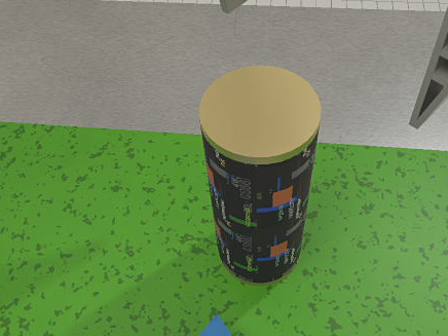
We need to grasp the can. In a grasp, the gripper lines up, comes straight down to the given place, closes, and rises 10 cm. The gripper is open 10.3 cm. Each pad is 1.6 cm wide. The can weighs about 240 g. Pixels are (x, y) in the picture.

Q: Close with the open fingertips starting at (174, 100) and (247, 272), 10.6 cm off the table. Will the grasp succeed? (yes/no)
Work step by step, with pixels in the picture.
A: Way in: clear.
The fingers overlap it by 2.8 cm from their tips.
They meet a corner or a slope.
That's too steep for friction to hold.
Answer: no
